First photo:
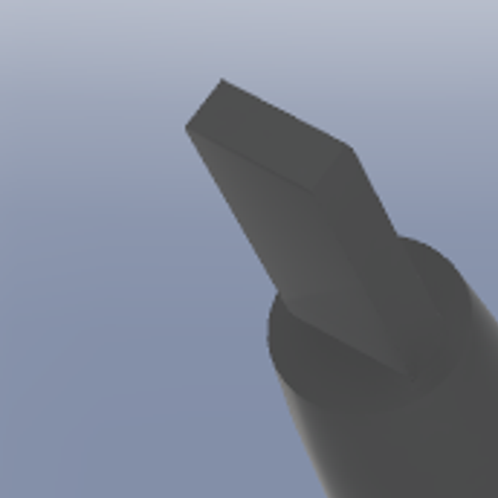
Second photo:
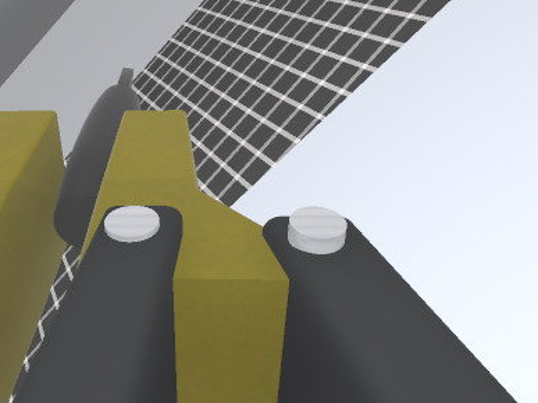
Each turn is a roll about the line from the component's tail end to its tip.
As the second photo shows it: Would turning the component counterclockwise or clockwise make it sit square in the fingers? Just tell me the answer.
counterclockwise
